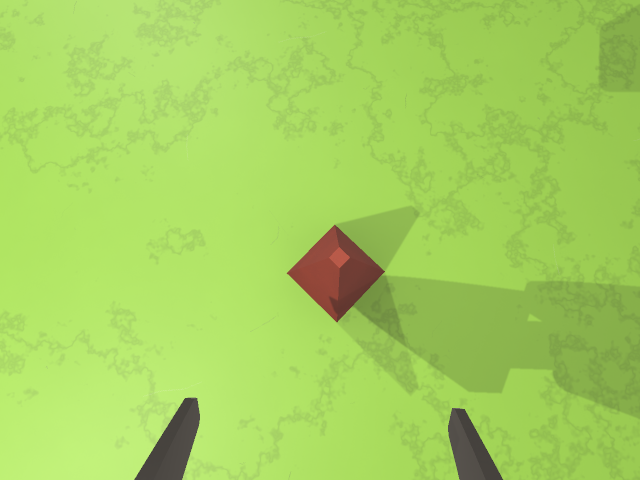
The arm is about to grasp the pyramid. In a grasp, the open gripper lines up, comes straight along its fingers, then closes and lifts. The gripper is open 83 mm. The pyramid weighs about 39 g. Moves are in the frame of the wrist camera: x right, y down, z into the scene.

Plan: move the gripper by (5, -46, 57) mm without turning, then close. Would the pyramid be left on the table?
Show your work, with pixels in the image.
Open fingertips: (245, 259) and (419, 264)
Their height above the table: 44 mm
Way in: clear.
The fingers overlap it by 18 mm from their tips.
Width at the pads: 24 mm
Once gripped, the pads press on it about 25° from head-on.
Weight: about 39 g
Center of mass: (336, 268)
The pads can hold that.
Answer: No.
